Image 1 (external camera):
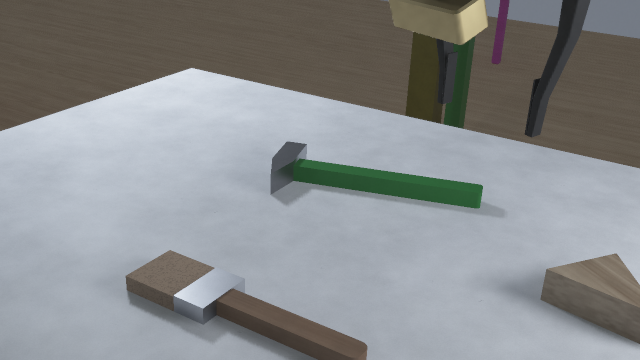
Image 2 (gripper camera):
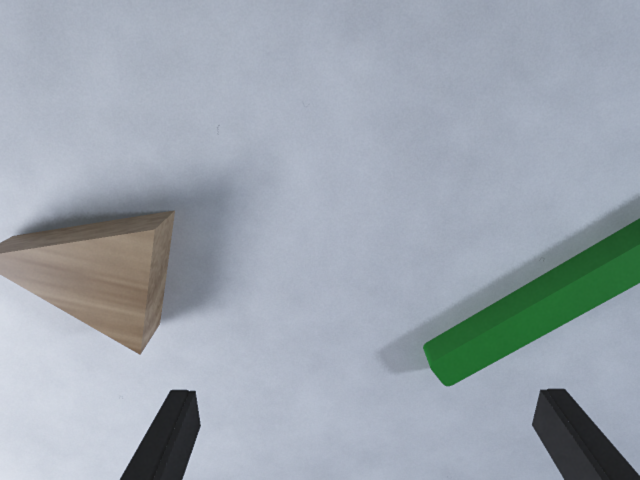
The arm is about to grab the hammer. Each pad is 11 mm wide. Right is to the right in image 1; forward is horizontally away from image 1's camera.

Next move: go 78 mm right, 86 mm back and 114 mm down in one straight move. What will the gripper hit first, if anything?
The triangular block
